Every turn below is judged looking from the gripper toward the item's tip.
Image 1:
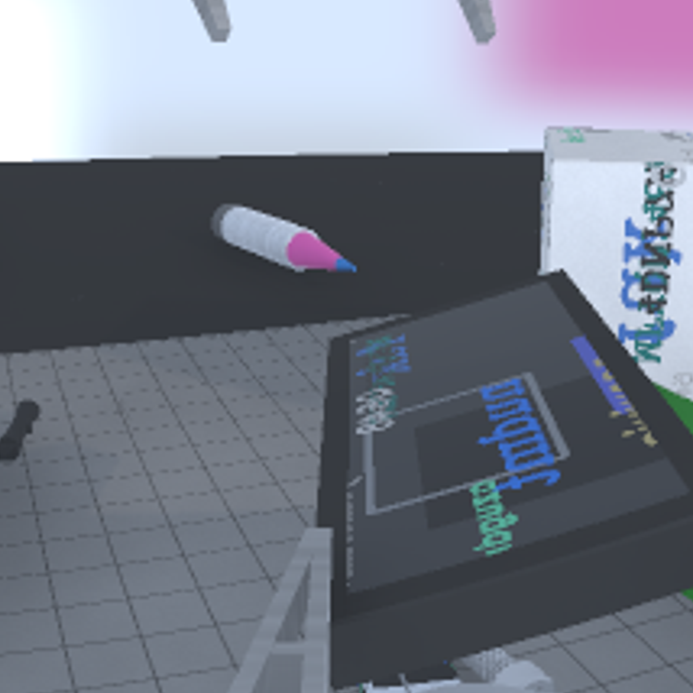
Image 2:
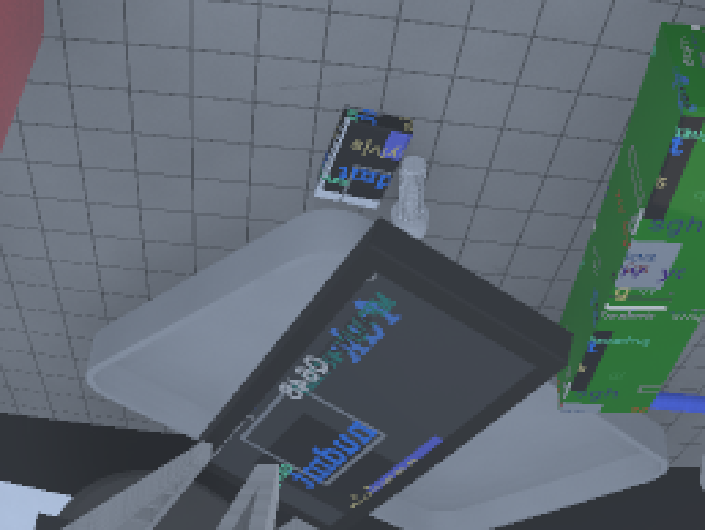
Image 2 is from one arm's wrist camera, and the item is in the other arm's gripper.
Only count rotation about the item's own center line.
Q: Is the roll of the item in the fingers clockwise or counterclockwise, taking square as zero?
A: Counterclockwise

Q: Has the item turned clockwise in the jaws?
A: No
